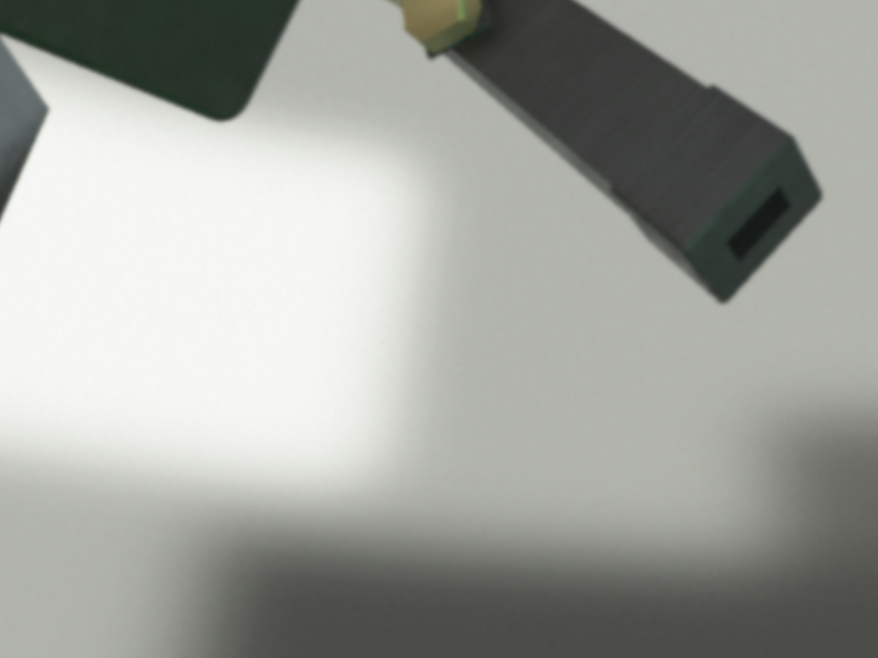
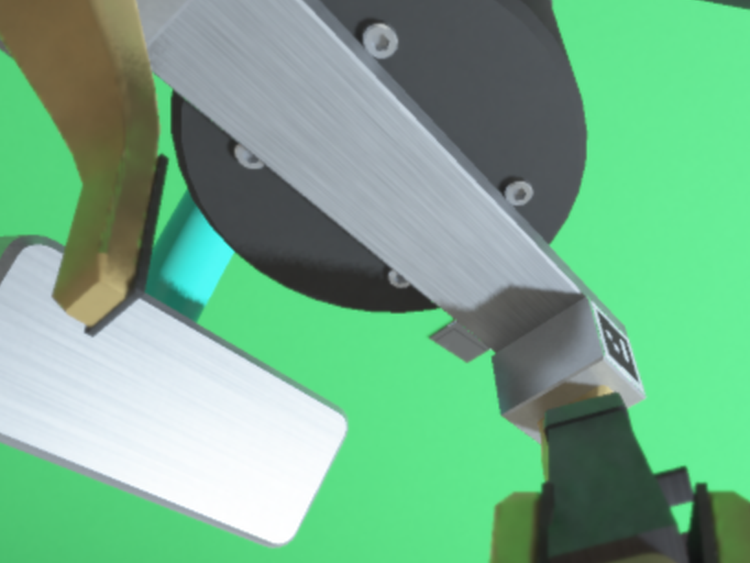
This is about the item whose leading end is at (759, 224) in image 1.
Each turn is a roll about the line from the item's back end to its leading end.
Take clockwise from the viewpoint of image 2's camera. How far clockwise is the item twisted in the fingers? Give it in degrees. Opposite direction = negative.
-14.2
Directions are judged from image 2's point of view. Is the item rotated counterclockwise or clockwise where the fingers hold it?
Counterclockwise
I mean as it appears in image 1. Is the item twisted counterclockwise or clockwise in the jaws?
Clockwise
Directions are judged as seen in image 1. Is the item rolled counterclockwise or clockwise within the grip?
Clockwise
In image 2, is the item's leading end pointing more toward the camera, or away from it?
Away
